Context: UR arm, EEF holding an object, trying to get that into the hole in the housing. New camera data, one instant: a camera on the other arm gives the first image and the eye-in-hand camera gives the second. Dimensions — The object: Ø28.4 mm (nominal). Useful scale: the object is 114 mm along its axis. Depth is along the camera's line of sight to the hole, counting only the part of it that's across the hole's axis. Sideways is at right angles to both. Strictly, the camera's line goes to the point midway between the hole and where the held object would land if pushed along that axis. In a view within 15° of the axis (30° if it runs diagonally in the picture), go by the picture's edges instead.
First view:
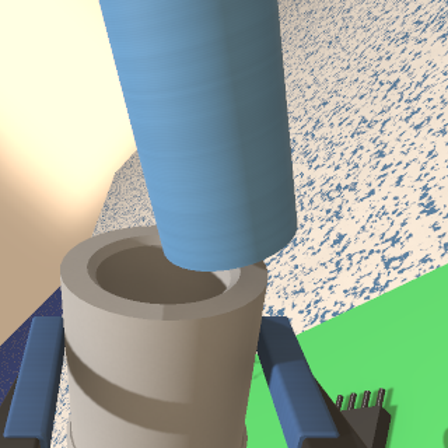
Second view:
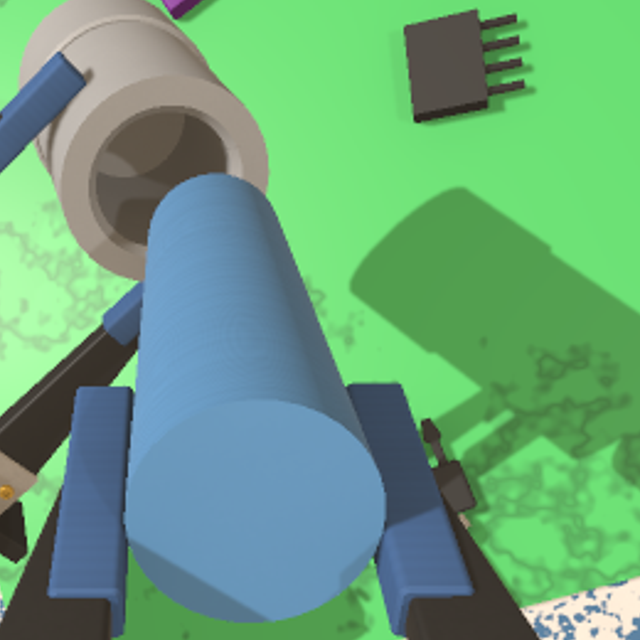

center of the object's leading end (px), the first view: (228, 234)
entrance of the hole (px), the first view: (163, 265)
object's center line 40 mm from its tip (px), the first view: (192, 28)
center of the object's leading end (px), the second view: (214, 240)
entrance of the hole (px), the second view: (166, 185)
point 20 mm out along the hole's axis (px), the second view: (188, 221)
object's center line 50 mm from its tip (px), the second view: (225, 319)
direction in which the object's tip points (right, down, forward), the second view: [0.02, -0.45, 0.89]
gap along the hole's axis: 7.6 mm
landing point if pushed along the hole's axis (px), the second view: (205, 226)
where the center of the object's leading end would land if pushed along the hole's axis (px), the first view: (224, 266)

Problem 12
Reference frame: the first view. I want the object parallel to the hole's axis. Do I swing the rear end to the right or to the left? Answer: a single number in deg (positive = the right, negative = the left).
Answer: +15

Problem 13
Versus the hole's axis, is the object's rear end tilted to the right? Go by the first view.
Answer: no

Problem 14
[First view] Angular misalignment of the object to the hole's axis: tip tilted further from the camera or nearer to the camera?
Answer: further

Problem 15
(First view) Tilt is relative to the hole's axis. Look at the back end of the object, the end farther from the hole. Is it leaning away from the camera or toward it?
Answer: Toward it
